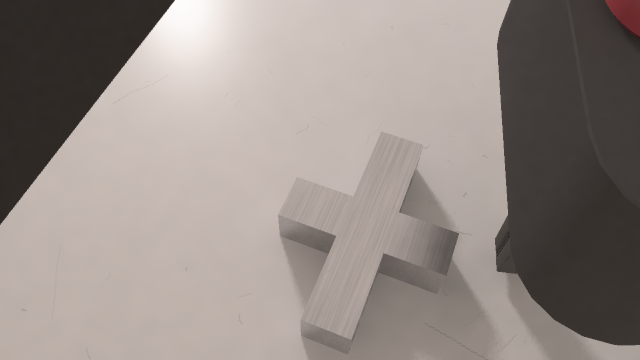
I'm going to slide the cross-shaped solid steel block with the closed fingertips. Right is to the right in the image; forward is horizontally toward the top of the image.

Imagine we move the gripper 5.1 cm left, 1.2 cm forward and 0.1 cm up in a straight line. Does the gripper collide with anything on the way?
Yes.
